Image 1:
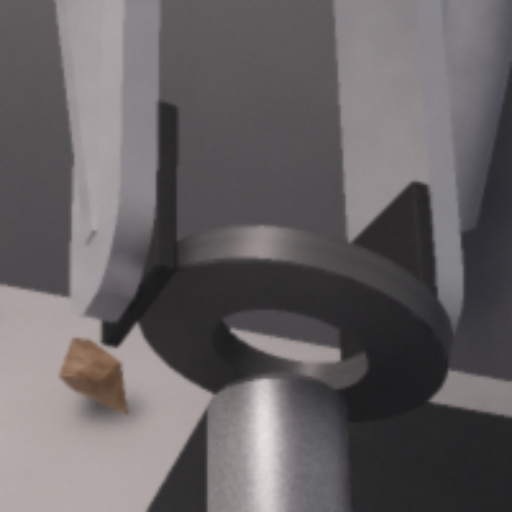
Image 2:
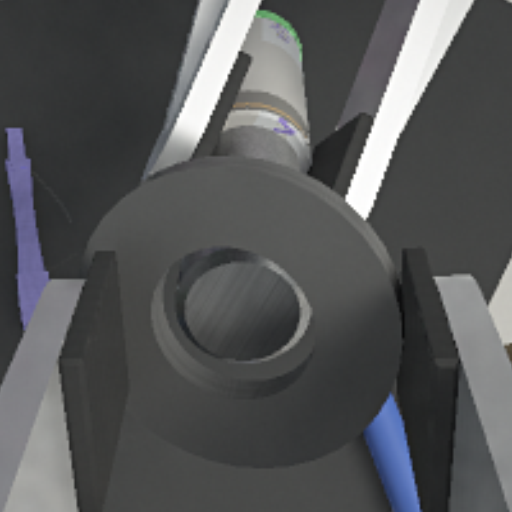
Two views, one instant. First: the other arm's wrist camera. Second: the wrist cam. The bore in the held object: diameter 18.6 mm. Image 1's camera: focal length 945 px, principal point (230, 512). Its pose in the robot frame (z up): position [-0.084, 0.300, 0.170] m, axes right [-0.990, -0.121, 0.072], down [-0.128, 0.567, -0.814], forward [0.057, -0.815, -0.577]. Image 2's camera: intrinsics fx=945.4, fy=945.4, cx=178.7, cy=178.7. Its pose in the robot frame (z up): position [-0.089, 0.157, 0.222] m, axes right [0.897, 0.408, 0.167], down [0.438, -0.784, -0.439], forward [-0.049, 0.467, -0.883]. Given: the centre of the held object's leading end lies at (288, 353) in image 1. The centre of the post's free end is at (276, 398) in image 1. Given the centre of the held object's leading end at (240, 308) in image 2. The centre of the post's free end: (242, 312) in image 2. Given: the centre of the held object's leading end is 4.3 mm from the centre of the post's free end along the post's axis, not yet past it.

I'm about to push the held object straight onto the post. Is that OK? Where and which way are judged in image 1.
Not yet. Tilt the held object's back end 13 degrees to the left, pivoting on its leading end. Move the held object 1.6 mm to the left and 2.9 mm away from the viewer. Then guide it straight on.
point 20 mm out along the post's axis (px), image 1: (272, 250)
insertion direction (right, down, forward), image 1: [0.01, 0.96, -0.30]
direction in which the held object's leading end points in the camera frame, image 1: [-0.22, 0.93, -0.30]
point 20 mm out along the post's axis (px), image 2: (237, 420)
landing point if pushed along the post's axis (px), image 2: (241, 288)
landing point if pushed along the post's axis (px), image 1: (289, 387)
